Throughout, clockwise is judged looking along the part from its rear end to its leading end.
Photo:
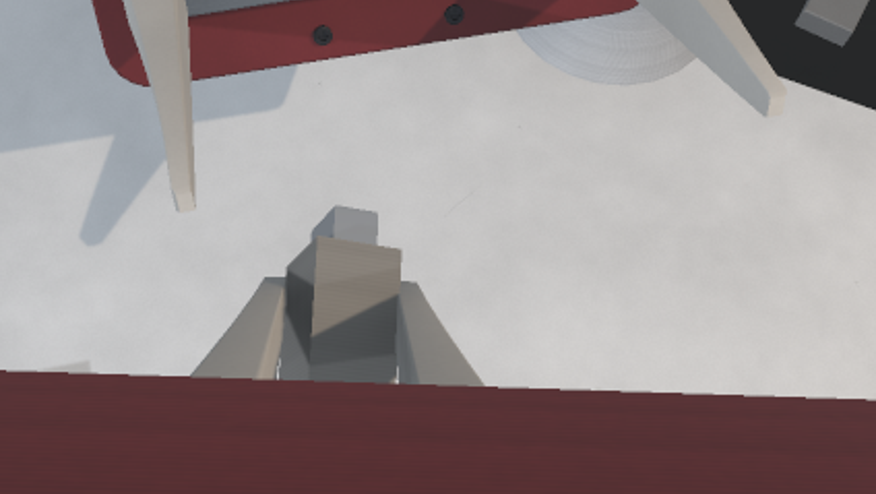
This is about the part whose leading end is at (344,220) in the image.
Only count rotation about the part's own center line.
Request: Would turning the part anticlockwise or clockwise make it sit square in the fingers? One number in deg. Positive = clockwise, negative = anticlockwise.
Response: -18.0
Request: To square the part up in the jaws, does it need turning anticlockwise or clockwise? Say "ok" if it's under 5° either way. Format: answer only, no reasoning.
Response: Anticlockwise
